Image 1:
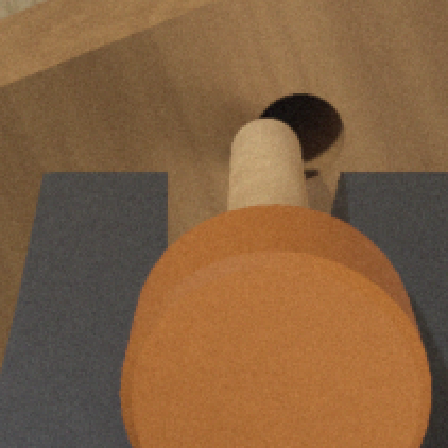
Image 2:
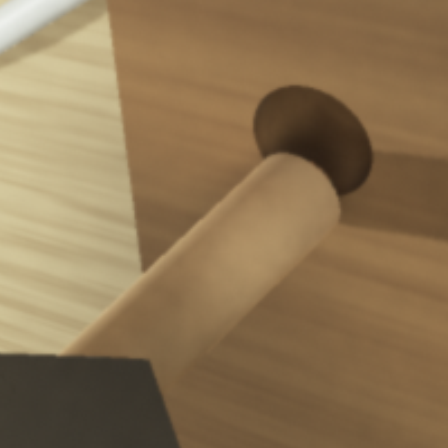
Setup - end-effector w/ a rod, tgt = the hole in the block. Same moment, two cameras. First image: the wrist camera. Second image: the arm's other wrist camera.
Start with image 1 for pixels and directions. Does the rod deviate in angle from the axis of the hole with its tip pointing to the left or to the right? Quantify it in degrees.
Right, 2°

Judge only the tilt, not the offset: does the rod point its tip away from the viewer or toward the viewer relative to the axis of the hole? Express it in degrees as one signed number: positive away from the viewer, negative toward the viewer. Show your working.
If it were straight, the rod would be seen about 20° from end-on
It's seen about 14° from end-on
Its tail end leans 20 - 14 = 6° toward the viewer, so its tip points away from the viewer
Answer: 6

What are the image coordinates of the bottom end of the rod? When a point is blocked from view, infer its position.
(265, 150)

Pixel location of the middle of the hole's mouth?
(298, 137)

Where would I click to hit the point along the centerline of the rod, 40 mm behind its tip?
(274, 389)

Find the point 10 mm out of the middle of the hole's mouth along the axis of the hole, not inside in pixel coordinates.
(313, 190)

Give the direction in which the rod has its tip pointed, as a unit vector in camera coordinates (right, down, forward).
[0.06, -0.34, 0.94]

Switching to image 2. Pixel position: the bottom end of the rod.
(306, 186)

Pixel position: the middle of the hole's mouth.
(311, 142)

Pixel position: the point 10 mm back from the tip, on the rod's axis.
(178, 310)

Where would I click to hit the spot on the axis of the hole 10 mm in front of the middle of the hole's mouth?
(200, 271)

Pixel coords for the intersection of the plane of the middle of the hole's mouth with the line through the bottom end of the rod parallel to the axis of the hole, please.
(310, 182)

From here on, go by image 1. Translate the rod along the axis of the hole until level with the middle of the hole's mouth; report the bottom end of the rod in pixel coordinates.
(265, 148)
